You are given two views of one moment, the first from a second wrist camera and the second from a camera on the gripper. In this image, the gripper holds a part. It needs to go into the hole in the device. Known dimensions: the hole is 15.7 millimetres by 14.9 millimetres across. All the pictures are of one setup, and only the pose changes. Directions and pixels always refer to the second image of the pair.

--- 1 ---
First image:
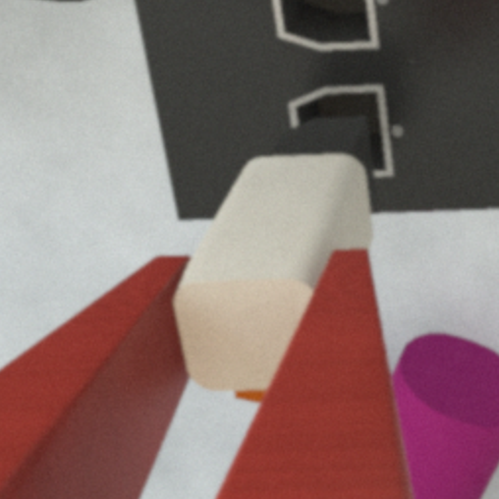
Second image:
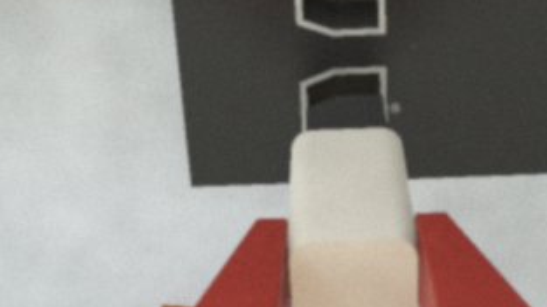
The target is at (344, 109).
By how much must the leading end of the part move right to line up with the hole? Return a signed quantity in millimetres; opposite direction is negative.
0.0
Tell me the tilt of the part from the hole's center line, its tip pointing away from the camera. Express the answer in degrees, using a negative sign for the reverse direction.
0
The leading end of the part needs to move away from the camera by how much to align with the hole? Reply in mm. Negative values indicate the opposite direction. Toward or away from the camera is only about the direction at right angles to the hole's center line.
0.0
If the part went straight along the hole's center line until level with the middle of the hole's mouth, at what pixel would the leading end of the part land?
(344, 109)
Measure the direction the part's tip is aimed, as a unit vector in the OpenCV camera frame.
[0.01, -0.37, 0.93]

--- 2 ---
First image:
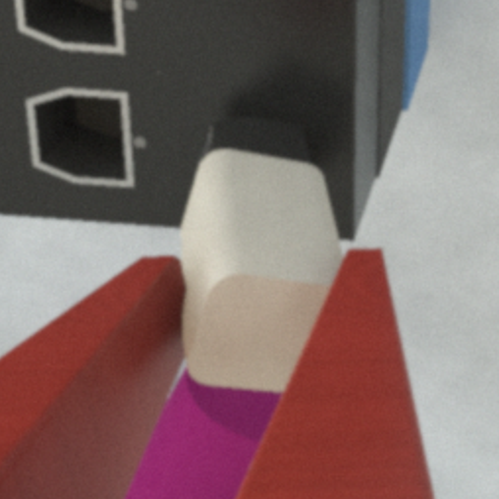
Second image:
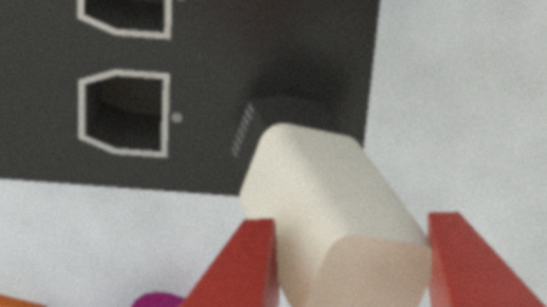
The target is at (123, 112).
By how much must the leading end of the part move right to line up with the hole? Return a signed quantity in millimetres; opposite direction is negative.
-28.7
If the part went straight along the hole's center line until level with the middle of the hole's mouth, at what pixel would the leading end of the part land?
(275, 124)
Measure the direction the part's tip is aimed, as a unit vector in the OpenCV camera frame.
[-0.31, -0.38, 0.87]
